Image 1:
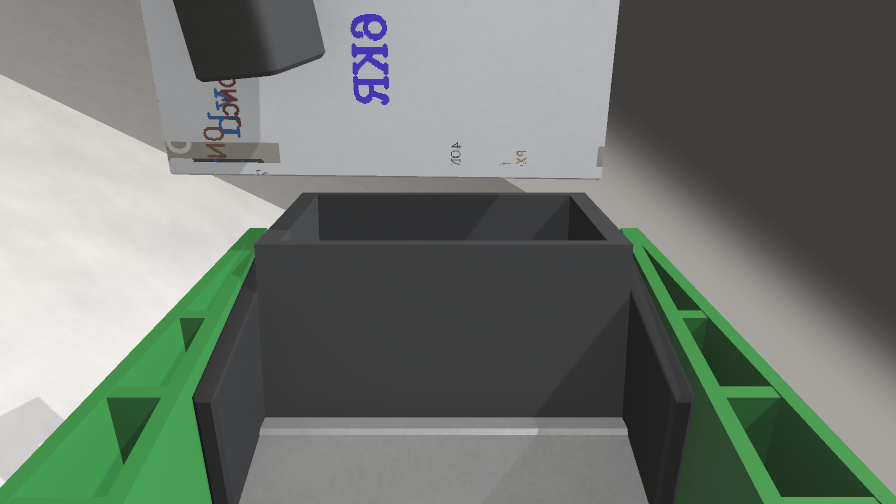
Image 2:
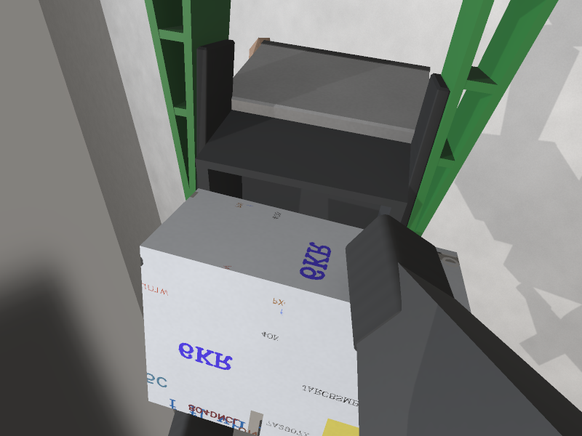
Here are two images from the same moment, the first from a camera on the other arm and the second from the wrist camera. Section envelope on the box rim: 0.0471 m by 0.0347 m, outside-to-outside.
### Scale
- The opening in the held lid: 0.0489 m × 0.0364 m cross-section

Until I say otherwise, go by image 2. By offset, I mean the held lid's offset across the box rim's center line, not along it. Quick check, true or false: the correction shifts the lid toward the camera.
True
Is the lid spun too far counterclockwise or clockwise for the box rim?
Clockwise
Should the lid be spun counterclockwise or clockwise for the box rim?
Counterclockwise
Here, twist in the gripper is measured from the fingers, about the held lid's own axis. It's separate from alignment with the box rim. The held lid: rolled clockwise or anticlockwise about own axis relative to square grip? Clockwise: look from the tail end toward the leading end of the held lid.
Anticlockwise
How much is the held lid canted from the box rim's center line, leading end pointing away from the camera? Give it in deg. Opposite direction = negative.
13
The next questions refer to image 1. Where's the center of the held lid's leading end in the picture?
(397, 123)
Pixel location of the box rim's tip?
(443, 214)
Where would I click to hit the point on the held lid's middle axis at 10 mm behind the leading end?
(396, 55)
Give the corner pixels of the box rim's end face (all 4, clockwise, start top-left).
(302, 192), (584, 192), (633, 244), (254, 244)
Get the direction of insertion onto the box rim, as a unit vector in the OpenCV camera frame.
[0.00, 0.97, 0.26]
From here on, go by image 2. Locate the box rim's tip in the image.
(291, 235)
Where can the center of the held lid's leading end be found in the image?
(305, 294)
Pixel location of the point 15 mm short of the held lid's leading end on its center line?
(291, 342)
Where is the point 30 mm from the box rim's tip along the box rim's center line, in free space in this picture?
(254, 342)
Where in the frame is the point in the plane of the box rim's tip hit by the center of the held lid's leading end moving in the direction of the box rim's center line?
(316, 254)
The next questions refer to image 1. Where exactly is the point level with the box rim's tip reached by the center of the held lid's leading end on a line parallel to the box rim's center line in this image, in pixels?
(399, 208)
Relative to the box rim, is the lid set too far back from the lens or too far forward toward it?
Too far back from the lens, 4.8 mm.
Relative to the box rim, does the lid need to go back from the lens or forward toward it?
Forward toward the lens, 4.8 mm.
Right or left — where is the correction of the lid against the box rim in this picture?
Right
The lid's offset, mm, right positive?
-6.6 mm
